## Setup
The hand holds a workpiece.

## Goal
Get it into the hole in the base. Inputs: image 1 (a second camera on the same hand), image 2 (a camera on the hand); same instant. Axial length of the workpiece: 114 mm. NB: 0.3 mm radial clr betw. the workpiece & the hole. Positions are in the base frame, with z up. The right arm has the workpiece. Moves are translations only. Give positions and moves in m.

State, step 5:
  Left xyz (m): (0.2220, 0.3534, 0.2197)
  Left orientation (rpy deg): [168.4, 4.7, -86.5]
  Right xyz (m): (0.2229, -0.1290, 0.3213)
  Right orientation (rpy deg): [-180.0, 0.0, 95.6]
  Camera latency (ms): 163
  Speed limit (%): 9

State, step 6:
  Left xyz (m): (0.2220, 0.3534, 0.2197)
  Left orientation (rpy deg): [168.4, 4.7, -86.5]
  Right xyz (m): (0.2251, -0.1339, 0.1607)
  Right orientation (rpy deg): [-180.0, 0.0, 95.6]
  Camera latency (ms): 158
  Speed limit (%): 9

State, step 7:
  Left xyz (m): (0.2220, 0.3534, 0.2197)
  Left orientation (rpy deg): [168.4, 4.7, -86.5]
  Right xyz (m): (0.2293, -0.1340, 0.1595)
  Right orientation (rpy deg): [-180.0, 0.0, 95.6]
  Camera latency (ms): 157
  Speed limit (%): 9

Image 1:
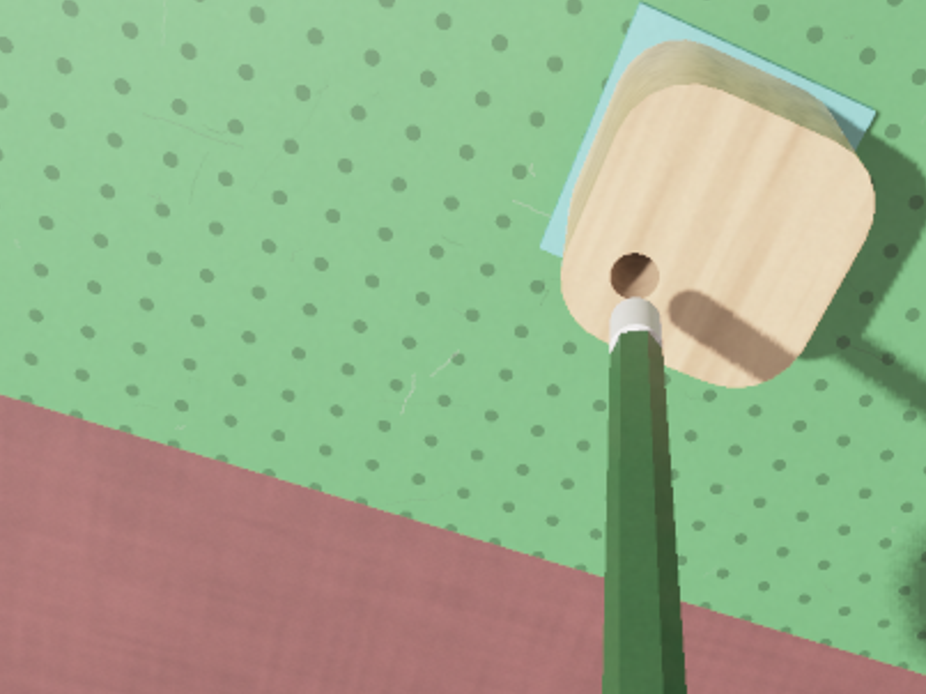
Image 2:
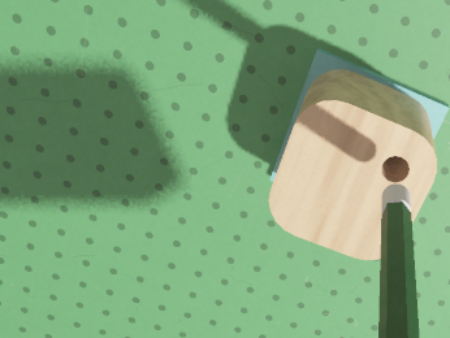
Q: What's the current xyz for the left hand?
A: (0.2220, 0.3534, 0.2197)
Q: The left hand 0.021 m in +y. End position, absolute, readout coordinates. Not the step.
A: (0.2220, 0.3744, 0.2197)
